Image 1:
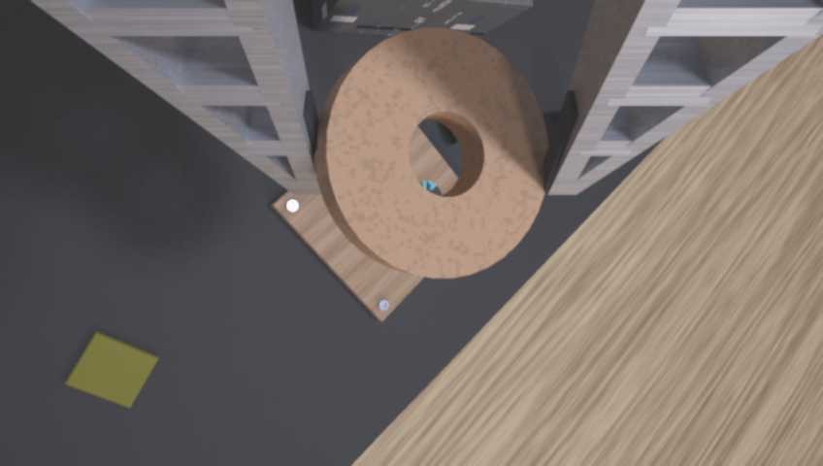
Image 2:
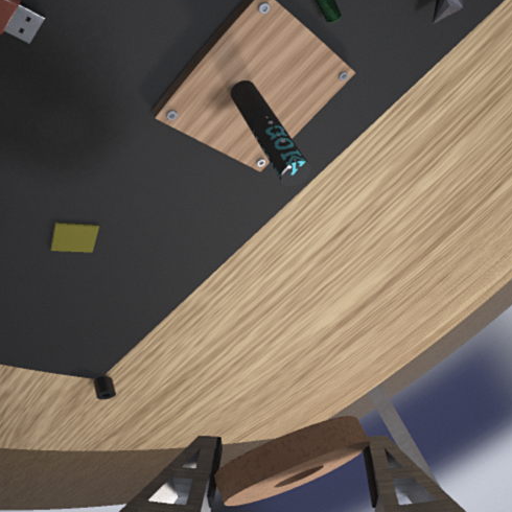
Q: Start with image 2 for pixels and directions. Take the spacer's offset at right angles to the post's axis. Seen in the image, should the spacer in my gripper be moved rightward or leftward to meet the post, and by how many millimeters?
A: Rightward, 40 mm

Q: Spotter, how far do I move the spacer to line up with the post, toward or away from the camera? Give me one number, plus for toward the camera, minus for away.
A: -14 mm

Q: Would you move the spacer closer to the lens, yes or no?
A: No
